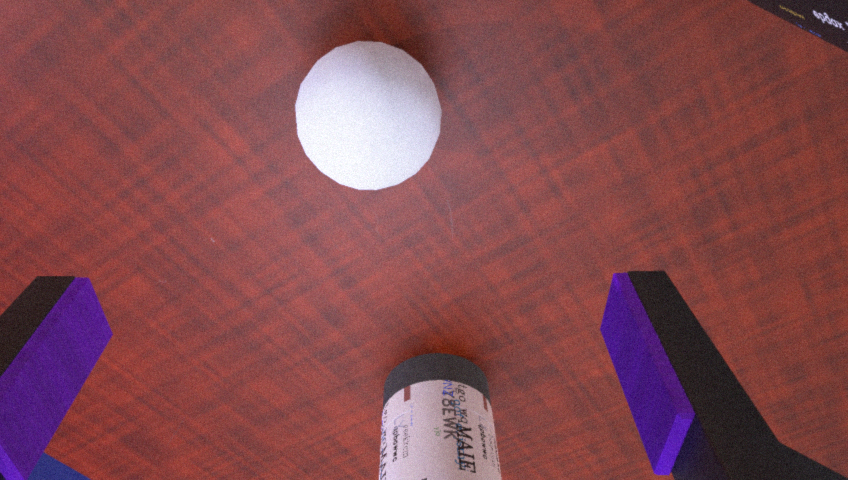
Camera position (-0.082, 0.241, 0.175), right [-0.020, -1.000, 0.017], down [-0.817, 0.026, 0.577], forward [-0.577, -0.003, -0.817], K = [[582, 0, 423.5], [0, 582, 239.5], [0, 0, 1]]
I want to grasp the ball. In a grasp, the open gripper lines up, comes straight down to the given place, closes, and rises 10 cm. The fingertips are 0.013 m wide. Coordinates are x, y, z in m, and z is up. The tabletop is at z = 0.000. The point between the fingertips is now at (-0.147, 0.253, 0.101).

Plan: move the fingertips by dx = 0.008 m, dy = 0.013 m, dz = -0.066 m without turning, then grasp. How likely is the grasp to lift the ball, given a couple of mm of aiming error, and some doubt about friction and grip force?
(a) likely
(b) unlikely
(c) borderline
b

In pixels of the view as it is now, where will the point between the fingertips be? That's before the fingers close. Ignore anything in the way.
(323, 106)

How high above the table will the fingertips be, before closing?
0.036 m

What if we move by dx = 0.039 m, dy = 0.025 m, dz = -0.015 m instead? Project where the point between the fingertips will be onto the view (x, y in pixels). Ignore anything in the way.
(175, 45)
